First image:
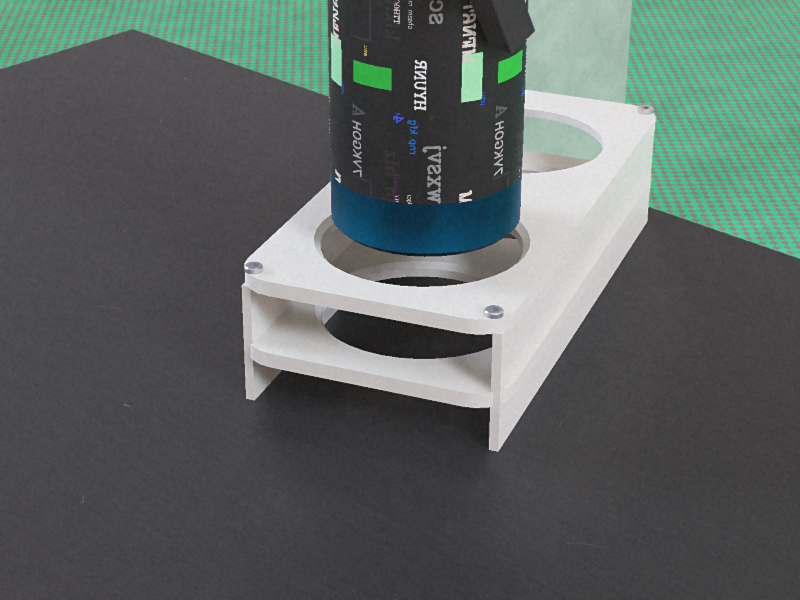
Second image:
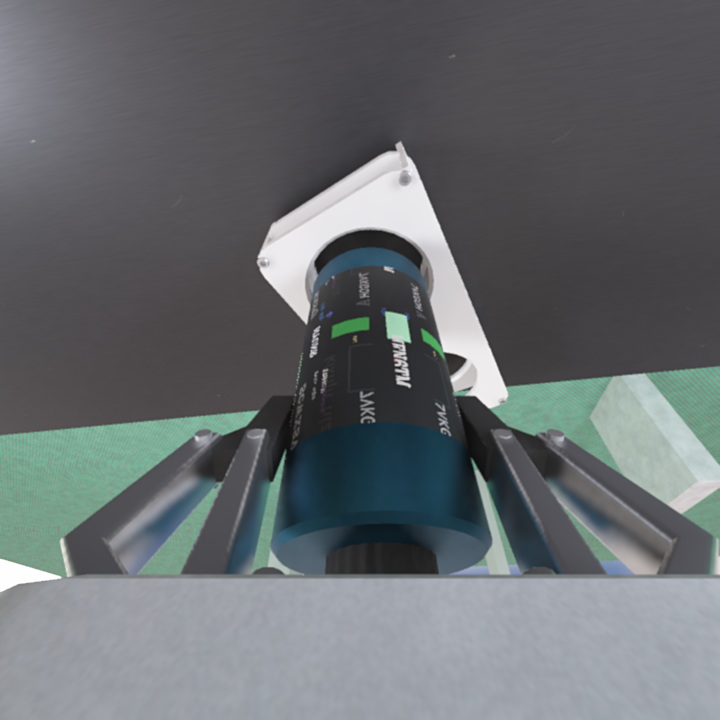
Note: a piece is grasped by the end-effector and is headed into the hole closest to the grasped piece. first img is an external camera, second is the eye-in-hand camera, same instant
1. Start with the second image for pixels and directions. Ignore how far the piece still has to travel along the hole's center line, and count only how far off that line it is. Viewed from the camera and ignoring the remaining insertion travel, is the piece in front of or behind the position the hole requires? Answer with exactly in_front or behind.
behind

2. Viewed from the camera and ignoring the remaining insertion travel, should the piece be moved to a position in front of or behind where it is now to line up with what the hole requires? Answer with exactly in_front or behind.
in_front

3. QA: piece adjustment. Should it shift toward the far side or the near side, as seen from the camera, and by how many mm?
Near side, 1.4 mm
